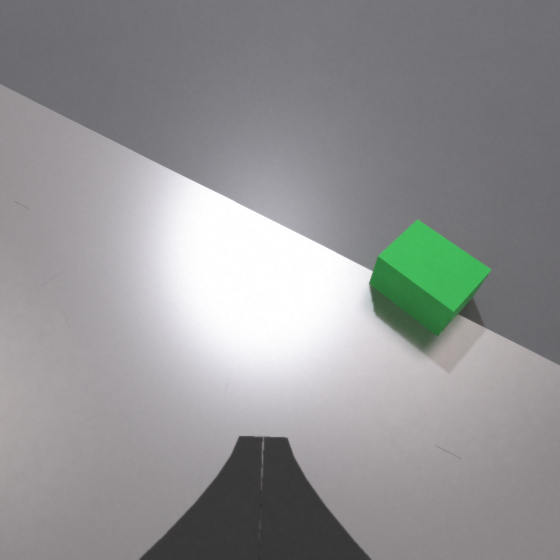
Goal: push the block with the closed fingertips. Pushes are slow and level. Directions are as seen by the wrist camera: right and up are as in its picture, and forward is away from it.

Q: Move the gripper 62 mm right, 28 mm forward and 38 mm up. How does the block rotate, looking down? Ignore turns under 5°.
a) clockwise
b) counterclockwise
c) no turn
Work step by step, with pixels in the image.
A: The push goes from (263, 444) to (470, 288).
In the image, it goes mostly right.
The center of mass is at (427, 276).
The push's line passes below the center of mass.
Pushing right, below the center of mass, turns it counterclockwise.
Answer: b

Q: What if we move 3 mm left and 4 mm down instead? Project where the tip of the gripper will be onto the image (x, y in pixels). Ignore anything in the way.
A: (249, 462)
